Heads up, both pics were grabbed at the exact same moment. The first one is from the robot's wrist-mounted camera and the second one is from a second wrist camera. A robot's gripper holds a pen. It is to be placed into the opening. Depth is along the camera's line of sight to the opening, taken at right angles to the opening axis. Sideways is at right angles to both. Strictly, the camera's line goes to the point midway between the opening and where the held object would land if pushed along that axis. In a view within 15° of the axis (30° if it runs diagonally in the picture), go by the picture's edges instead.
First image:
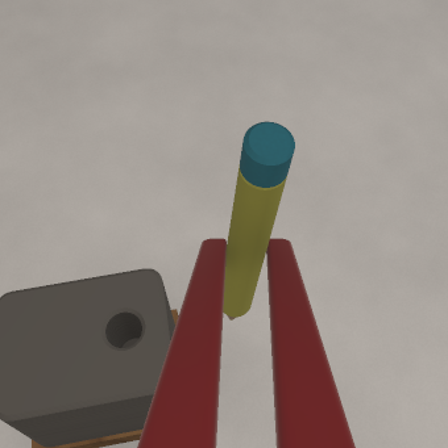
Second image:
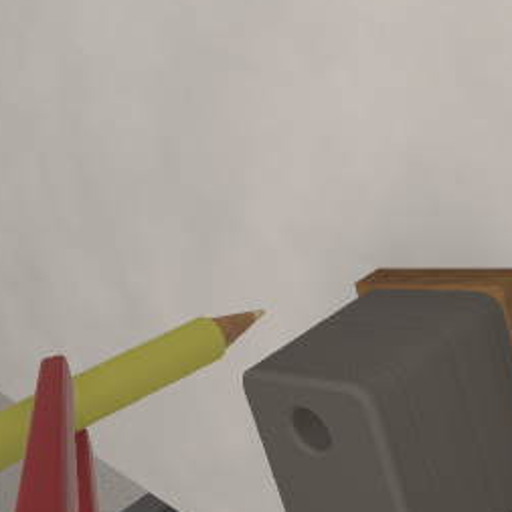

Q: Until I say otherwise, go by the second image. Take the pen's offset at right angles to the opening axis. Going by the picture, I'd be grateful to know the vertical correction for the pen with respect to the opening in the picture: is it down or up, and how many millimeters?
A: Down, 29.0 mm

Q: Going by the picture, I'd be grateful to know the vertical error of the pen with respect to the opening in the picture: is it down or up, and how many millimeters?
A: Up, 29.0 mm

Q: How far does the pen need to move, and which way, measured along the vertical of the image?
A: 29.0 mm toward the bottom

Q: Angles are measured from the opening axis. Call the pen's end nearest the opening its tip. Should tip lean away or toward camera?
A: toward

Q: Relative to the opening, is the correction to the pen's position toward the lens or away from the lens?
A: Away from the lens

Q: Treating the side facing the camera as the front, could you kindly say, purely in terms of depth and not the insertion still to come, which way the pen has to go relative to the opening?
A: Toward the back

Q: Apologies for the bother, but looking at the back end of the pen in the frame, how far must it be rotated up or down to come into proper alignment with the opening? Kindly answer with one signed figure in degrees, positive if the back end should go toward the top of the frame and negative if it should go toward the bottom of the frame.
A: -4°

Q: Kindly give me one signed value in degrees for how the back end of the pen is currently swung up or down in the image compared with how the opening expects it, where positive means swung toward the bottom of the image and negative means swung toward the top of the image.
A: -4°
